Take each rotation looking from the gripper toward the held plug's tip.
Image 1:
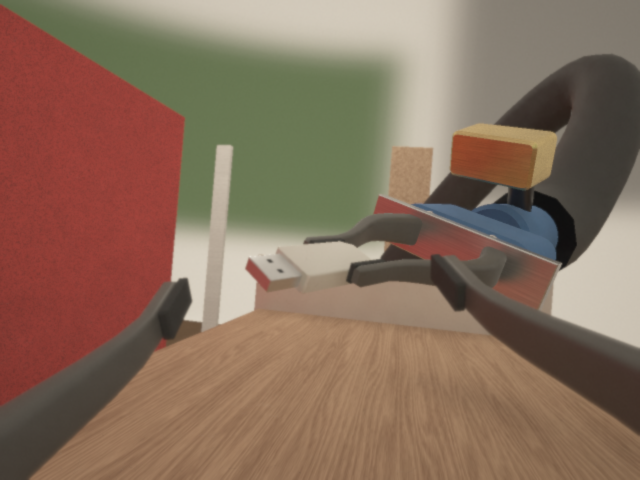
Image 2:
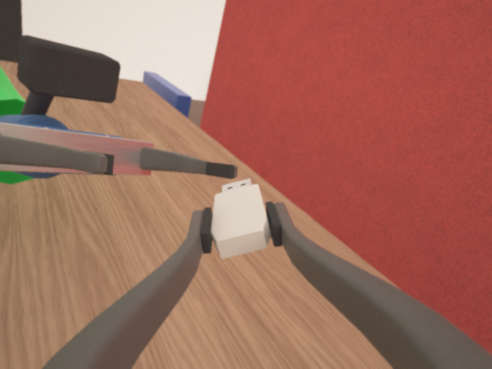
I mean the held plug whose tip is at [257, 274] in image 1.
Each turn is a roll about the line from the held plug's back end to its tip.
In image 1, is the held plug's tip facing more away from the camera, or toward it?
toward

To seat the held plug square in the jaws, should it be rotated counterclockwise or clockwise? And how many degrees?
clockwise, 10 degrees
